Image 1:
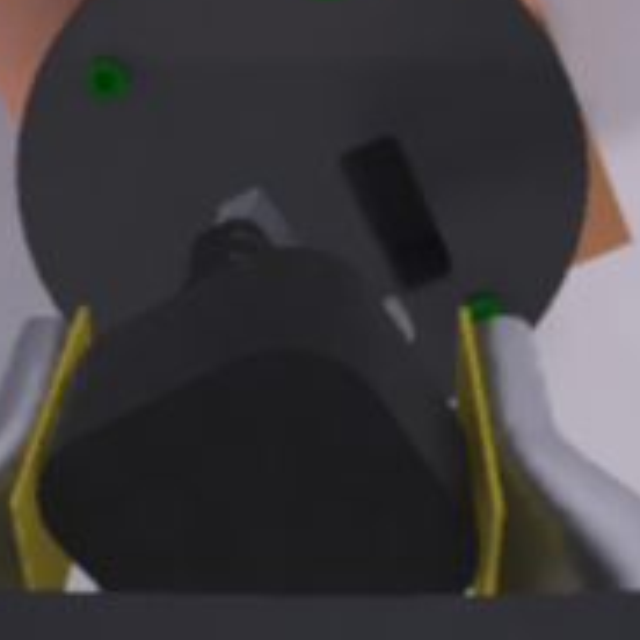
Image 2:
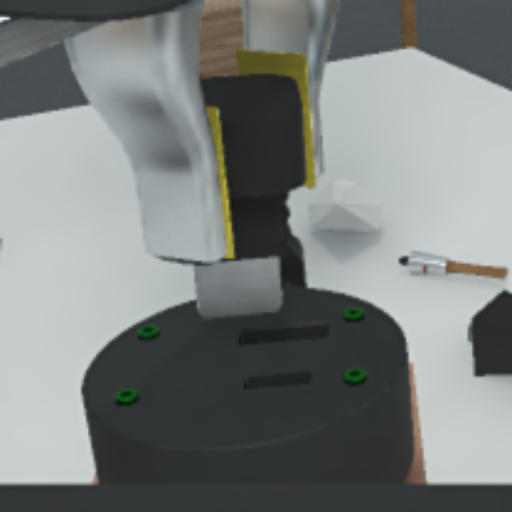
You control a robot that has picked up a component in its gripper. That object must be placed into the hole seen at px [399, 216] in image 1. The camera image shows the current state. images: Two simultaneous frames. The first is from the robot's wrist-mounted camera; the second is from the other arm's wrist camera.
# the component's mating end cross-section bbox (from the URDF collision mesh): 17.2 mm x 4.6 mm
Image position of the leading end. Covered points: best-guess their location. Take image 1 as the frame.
(282, 250)

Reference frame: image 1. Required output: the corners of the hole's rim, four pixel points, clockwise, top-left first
(338, 158), (393, 134), (457, 272), (405, 294)

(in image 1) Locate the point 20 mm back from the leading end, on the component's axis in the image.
(274, 349)

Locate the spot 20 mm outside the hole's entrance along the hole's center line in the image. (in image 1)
(411, 293)

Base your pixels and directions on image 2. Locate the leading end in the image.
(240, 310)

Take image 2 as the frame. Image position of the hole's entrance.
(283, 333)

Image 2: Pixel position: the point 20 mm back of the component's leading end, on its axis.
(233, 223)

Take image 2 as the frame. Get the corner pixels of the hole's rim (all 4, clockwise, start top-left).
(239, 329), (327, 321), (326, 336), (237, 344)

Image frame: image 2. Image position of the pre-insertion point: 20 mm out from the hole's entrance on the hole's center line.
(273, 250)

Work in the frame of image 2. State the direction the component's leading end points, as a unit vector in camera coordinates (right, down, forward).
[0.01, 0.93, 0.37]

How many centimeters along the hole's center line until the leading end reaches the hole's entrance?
1.2 cm

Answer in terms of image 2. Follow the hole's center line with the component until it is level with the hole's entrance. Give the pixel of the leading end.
(247, 362)

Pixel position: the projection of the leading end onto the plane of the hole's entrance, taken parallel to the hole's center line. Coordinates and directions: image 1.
(284, 206)

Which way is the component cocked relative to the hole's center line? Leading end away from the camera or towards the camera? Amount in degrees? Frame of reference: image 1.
3 deg towards

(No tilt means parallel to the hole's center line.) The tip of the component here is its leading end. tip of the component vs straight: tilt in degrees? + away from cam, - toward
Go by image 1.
-3°

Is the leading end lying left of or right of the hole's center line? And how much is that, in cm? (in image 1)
1.4 cm left

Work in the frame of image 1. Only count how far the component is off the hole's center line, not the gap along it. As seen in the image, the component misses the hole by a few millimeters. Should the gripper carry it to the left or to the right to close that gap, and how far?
To the right, 14 mm

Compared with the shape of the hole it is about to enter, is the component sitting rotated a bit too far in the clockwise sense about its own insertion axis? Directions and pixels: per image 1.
No

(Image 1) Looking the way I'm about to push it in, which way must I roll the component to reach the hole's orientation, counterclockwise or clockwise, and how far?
Clockwise, 6°.

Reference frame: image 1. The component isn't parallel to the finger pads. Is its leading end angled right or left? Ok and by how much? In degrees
0 deg

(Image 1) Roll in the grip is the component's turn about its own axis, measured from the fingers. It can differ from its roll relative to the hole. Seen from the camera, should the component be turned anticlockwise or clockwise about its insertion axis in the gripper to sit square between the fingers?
Clockwise

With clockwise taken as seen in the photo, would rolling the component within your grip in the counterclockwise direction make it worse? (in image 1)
Yes

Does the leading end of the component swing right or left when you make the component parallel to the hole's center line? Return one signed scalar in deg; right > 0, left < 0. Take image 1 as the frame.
-1

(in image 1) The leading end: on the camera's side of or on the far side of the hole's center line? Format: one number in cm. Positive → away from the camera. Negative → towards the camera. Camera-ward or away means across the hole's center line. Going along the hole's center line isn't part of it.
-0.2

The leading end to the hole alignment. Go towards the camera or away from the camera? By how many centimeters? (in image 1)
0.2 cm away
